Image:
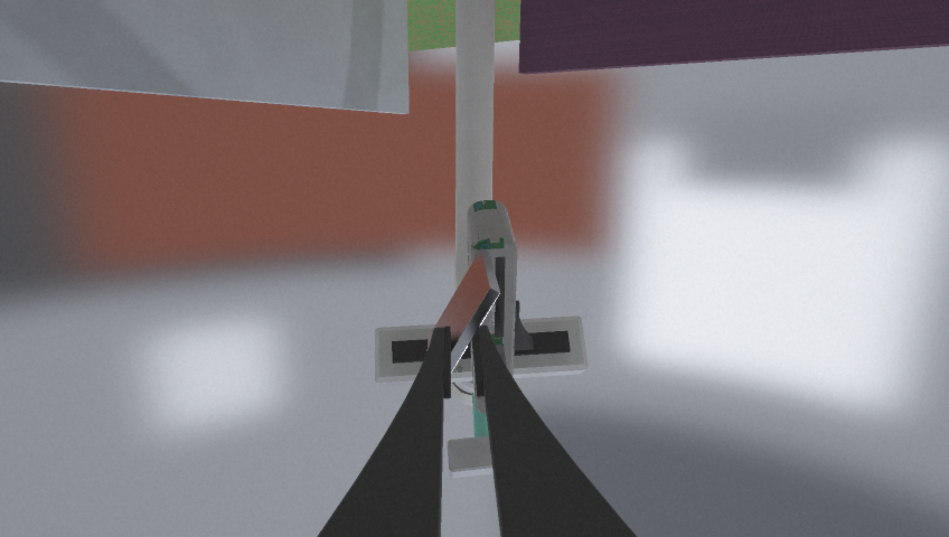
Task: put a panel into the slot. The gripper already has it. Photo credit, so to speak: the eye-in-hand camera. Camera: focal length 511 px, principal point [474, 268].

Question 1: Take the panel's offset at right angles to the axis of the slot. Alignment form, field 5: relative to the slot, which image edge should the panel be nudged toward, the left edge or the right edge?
Right edge
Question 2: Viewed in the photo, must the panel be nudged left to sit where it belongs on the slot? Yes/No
No
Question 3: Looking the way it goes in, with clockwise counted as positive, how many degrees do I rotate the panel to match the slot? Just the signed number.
-32
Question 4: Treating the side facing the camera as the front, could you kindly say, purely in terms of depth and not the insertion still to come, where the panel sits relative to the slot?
In front of it
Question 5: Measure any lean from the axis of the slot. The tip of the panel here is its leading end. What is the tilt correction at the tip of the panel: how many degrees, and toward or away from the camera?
18° toward the camera
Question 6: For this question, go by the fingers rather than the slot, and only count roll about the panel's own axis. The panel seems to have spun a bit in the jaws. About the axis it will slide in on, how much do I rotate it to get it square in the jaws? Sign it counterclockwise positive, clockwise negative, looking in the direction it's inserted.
32°
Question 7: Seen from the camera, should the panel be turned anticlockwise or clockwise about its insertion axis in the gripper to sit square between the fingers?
Anticlockwise
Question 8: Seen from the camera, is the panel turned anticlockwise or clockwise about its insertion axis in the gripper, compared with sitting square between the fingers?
Clockwise
